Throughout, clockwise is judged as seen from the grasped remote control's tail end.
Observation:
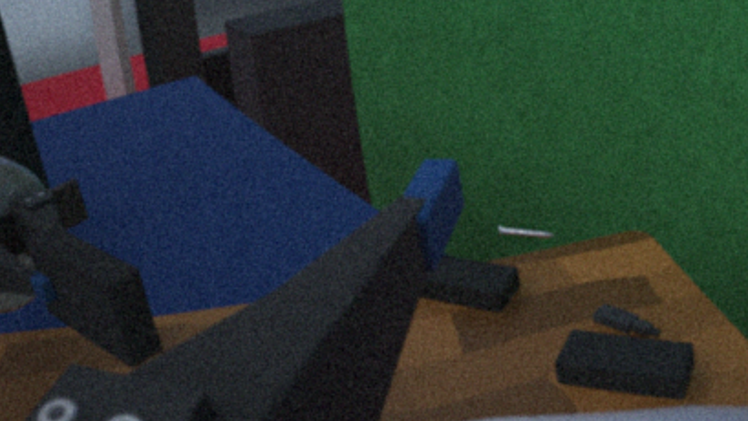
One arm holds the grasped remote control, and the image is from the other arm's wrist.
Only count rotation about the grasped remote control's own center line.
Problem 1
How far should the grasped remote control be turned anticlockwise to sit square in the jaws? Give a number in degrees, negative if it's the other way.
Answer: -4

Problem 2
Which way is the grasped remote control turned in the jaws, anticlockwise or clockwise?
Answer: anticlockwise
